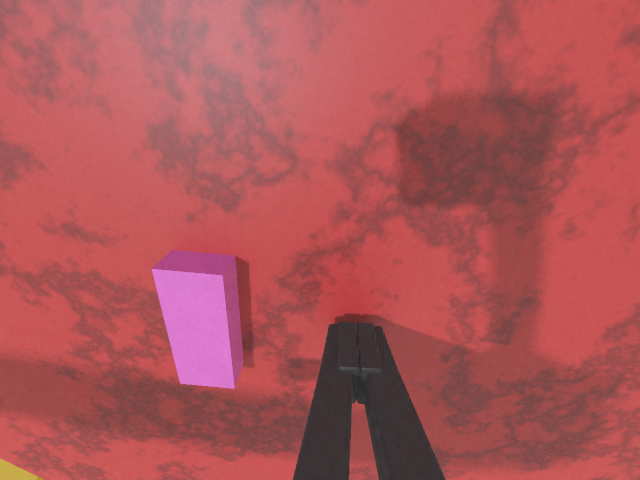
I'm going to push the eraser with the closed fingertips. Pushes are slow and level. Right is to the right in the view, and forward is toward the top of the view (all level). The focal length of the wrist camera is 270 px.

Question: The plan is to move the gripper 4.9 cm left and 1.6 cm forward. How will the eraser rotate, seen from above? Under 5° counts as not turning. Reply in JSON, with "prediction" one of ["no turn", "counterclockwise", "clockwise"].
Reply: {"prediction": "counterclockwise"}

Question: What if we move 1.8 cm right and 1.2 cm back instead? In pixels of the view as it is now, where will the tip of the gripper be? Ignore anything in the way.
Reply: (400, 364)

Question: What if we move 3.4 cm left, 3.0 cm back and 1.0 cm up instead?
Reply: (261, 414)

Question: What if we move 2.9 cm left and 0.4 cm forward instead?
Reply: (273, 328)

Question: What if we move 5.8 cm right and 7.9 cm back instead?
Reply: (466, 462)

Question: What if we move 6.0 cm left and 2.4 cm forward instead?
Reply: (173, 279)
